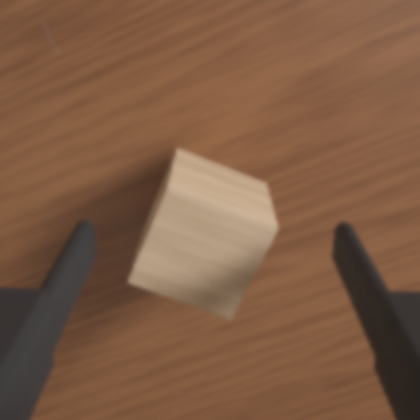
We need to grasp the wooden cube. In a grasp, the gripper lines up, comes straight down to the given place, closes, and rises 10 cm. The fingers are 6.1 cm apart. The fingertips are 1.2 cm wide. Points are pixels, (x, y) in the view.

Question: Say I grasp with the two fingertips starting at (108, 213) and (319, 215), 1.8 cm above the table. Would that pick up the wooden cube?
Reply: Yes
